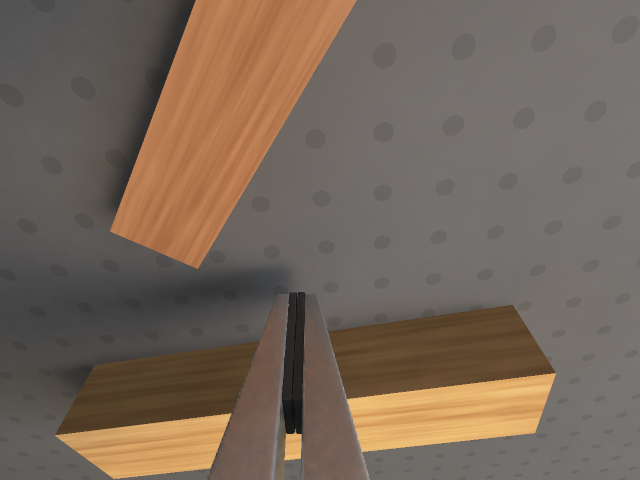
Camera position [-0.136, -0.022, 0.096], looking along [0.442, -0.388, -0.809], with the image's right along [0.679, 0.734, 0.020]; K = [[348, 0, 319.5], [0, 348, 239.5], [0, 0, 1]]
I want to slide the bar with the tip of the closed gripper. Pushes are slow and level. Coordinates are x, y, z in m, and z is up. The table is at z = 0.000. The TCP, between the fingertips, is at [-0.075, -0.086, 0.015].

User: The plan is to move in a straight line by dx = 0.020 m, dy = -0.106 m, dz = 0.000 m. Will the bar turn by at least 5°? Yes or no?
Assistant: Yes

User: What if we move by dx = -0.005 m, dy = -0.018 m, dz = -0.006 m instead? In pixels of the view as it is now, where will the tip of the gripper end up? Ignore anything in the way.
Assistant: [255, 314]

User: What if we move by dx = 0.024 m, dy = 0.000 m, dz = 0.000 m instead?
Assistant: [344, 342]

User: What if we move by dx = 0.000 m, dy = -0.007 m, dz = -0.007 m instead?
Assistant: [285, 305]

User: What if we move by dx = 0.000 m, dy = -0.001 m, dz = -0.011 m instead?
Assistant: [296, 289]
